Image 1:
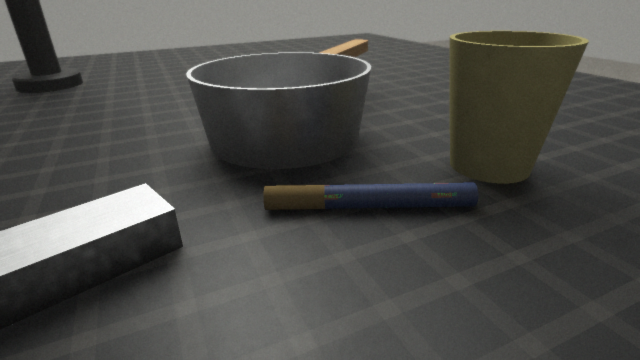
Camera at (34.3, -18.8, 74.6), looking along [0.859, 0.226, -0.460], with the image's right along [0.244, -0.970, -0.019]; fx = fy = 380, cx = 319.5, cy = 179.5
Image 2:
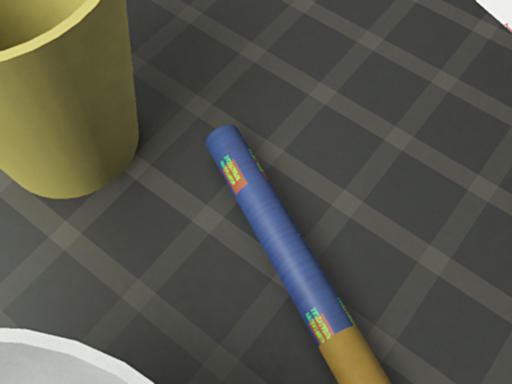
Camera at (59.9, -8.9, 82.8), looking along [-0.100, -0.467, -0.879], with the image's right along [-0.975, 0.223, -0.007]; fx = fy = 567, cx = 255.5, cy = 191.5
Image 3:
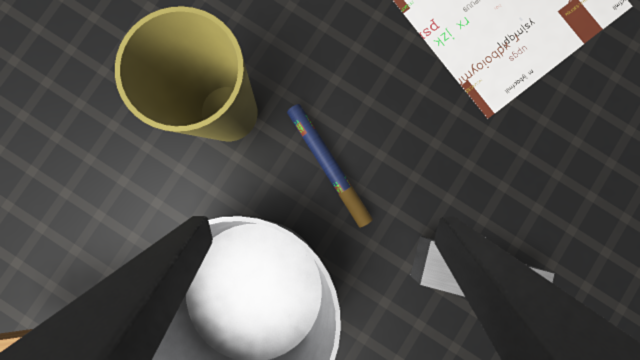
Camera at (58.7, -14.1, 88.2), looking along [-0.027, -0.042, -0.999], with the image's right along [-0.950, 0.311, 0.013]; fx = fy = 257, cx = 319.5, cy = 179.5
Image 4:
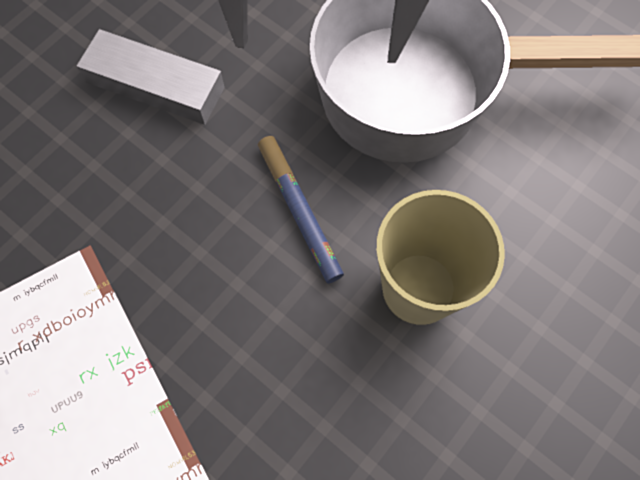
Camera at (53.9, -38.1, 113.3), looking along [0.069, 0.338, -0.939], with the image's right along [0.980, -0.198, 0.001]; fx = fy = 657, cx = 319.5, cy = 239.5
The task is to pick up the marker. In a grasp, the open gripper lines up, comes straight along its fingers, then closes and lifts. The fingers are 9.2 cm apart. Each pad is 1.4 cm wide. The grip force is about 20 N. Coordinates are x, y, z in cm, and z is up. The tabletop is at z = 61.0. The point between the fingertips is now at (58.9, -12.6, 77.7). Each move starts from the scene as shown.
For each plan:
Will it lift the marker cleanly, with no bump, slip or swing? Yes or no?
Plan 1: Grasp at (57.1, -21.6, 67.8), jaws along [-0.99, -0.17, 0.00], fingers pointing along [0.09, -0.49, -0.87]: No
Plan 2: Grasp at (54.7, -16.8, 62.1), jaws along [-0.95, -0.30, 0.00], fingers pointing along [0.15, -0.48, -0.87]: Yes
